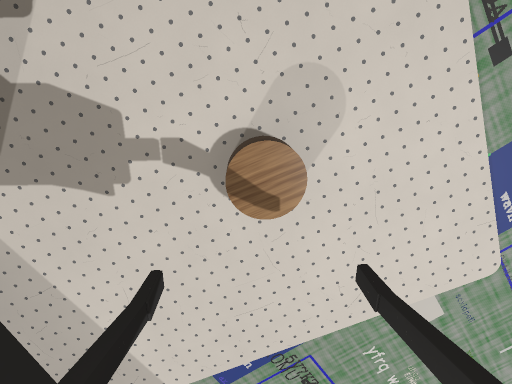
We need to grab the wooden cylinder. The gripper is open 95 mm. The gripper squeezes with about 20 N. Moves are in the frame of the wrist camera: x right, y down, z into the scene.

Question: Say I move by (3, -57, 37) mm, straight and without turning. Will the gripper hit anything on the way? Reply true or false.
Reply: false

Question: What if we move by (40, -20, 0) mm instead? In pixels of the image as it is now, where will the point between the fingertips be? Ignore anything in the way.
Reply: (342, 235)

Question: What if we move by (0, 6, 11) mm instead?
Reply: (261, 280)

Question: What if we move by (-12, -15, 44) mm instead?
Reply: (242, 231)

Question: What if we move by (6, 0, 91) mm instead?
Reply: (266, 242)
